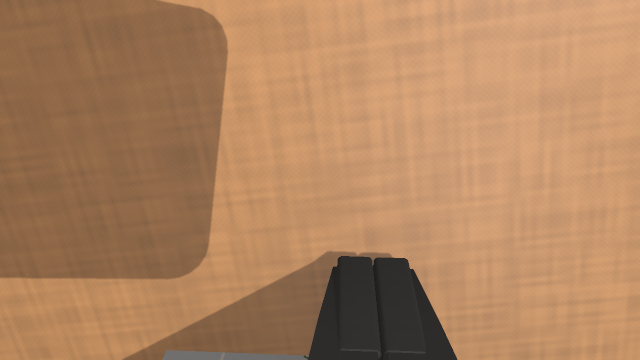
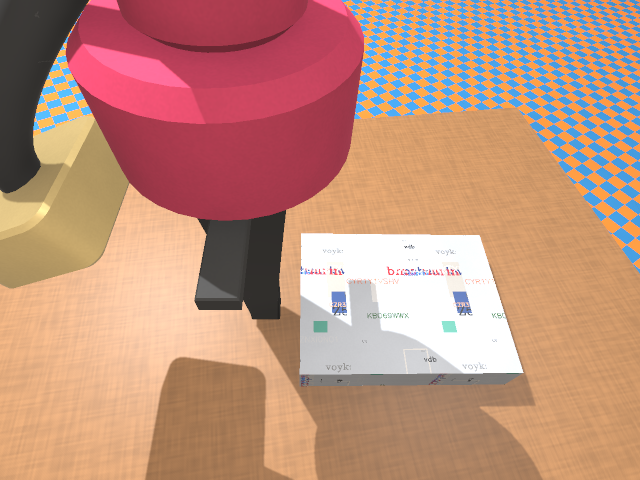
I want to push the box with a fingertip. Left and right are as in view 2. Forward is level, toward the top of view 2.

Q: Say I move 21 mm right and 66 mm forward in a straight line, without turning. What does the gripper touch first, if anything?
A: The box
